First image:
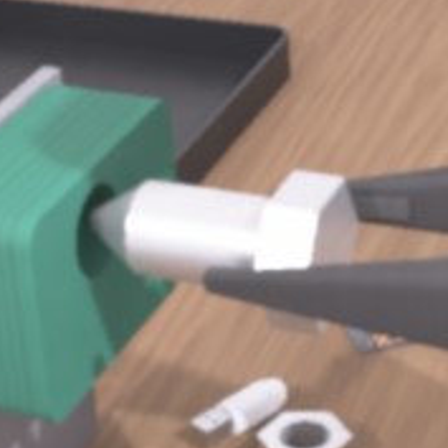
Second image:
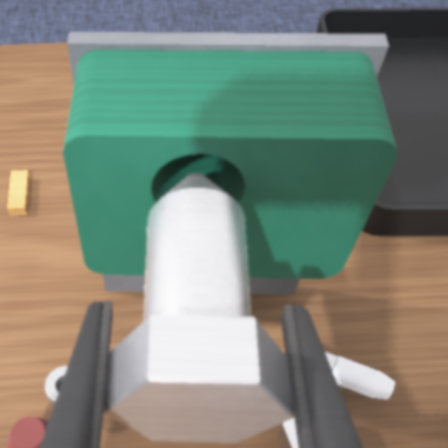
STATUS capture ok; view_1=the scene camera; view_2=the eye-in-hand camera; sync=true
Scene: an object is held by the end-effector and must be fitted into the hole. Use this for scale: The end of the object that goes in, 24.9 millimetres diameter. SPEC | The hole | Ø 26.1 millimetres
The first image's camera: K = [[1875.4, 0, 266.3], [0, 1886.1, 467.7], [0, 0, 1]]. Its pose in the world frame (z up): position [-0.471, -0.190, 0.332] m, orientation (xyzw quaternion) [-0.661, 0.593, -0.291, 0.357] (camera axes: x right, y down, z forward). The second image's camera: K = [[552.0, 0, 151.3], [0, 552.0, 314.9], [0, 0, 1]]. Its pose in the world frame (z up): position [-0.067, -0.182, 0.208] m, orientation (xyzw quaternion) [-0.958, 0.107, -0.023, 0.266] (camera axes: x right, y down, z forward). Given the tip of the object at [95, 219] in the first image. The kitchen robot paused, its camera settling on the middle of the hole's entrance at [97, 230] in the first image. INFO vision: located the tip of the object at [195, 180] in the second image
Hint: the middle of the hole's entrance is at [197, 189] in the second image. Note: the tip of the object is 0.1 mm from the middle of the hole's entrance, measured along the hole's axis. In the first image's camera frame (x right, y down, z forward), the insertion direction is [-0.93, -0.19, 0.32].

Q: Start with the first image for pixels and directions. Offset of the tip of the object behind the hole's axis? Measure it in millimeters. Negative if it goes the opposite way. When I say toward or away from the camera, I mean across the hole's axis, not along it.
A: -2.5
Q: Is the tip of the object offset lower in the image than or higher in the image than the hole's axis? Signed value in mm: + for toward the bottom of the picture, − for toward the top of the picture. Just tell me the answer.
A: -2.8
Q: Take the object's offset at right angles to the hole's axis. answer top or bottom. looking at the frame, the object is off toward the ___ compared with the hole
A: top
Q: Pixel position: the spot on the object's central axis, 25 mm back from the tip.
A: [180, 233]
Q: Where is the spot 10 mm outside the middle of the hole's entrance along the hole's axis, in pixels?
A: [131, 236]
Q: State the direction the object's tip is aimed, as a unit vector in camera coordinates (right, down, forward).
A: [-0.93, -0.19, 0.32]
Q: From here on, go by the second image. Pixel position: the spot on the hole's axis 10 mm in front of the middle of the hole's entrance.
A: [198, 217]
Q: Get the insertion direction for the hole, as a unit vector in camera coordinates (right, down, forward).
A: [0.03, -0.86, 0.51]
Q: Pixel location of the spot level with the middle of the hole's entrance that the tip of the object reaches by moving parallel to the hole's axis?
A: [195, 179]
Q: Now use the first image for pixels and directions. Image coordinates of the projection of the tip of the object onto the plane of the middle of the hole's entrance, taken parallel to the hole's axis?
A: [95, 219]
